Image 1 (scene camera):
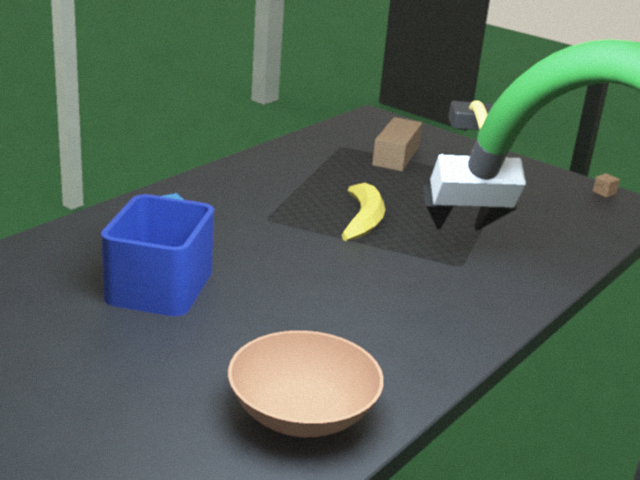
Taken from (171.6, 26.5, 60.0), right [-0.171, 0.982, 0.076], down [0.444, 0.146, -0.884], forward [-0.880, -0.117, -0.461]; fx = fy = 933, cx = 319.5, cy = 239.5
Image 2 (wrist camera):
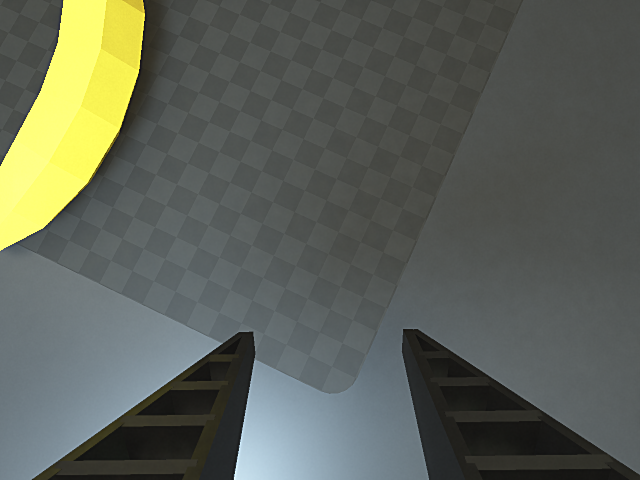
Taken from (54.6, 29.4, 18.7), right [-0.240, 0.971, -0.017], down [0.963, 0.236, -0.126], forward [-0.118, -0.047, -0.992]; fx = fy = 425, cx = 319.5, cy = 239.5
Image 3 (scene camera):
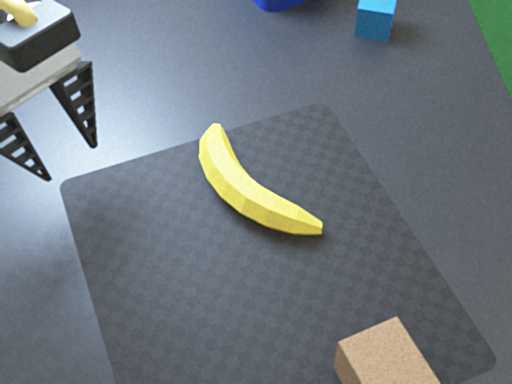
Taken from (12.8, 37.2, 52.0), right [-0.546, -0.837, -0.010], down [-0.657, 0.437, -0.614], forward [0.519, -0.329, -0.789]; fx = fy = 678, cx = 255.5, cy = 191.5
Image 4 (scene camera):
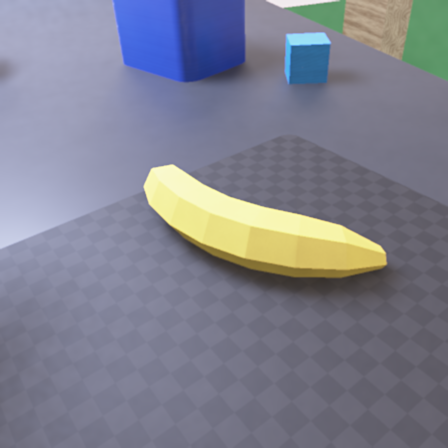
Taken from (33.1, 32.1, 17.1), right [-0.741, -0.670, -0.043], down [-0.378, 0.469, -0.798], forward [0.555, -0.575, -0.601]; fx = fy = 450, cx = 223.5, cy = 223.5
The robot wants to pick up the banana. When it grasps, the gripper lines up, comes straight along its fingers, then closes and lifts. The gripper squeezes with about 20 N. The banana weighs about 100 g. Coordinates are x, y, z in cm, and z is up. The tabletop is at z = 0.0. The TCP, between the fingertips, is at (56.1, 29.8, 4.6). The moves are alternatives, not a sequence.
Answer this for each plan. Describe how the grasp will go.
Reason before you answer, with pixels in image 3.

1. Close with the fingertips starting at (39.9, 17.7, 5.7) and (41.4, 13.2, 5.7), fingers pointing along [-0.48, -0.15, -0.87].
Open fingertips: (279, 216) and (312, 181)
Their height above the table: 5.7 cm
Way in: clear.
Between the pads: nothing. They close 5.0 cm to the side of it.
Answer: The fingers miss it, and close on air.

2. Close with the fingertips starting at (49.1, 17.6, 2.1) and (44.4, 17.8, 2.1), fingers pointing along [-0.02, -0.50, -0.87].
Open fingertips: (225, 172) and (250, 206)
Their height above the table: 2.1 cm
Way in: a finger hits the banana at (215, 166).
Answer: A finger hits the banana on the way in.
